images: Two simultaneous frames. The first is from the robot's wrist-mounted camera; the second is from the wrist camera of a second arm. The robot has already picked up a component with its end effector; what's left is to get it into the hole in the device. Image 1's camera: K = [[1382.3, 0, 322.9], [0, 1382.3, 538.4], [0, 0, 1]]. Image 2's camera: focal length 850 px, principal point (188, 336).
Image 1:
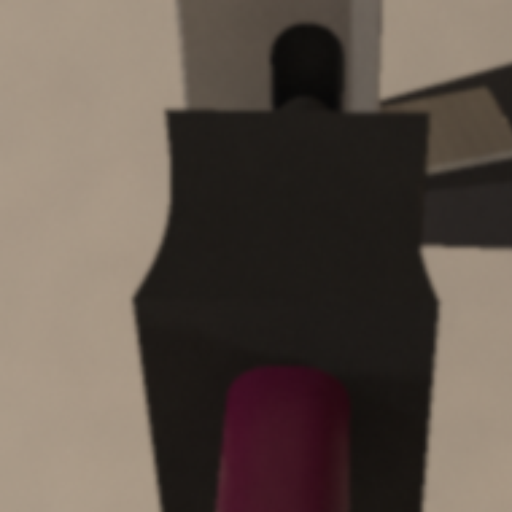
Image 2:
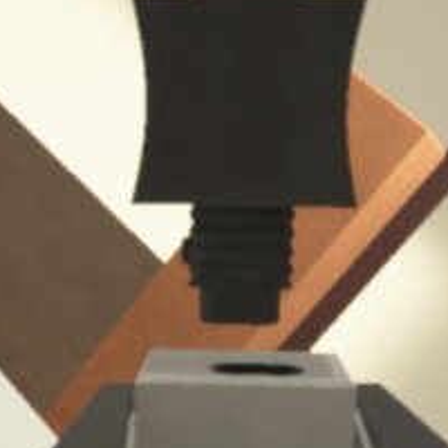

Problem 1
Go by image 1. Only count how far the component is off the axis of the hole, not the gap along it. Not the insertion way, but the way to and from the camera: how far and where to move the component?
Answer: 3.1 mm closer to the camera

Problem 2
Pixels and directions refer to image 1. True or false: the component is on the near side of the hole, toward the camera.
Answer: False

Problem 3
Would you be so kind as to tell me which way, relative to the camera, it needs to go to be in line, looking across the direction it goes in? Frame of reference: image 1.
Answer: Toward the camera
